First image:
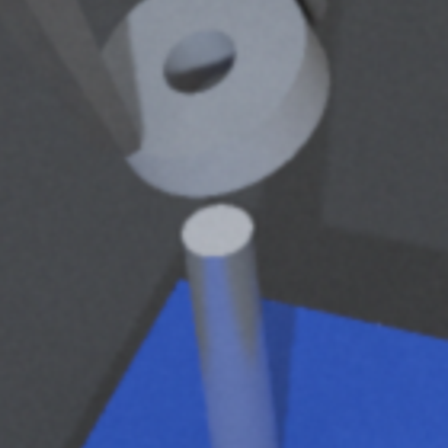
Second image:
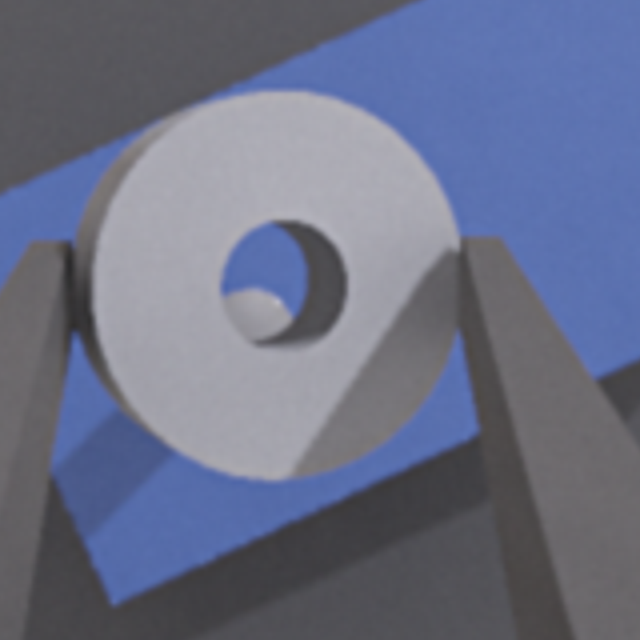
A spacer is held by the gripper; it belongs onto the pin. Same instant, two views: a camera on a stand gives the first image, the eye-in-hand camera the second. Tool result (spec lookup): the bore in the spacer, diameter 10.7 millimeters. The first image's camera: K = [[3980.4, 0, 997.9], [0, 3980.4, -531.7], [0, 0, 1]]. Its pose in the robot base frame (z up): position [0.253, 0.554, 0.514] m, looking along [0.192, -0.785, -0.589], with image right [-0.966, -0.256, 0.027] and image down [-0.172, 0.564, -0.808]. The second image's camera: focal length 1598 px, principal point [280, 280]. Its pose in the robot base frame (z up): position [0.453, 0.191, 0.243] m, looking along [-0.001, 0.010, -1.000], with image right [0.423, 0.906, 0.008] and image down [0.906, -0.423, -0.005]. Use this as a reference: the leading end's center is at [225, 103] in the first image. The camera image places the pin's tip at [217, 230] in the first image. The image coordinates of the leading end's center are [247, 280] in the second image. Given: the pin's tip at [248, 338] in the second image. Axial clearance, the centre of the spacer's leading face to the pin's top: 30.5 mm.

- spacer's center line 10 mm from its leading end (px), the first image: [200, 63]
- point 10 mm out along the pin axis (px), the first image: [211, 183]
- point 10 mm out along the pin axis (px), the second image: [247, 342]
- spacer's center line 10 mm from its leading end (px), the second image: [283, 285]
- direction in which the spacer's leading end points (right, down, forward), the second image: [-0.30, -0.05, 0.95]
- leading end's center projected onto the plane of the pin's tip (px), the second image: [251, 281]
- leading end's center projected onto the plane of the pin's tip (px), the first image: [243, 251]

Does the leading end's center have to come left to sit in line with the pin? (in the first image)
yes

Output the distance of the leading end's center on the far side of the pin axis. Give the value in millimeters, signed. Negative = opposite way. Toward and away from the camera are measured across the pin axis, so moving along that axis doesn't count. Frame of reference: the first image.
-5.0

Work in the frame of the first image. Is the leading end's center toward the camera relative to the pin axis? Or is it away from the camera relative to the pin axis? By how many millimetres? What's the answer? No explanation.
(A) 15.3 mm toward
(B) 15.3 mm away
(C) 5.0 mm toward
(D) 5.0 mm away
C

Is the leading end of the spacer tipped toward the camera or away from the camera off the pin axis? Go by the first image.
away

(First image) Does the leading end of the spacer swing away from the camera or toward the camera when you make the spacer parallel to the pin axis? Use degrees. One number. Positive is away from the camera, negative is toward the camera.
-8

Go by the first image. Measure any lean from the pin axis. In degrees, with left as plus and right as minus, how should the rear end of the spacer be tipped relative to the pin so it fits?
-15°
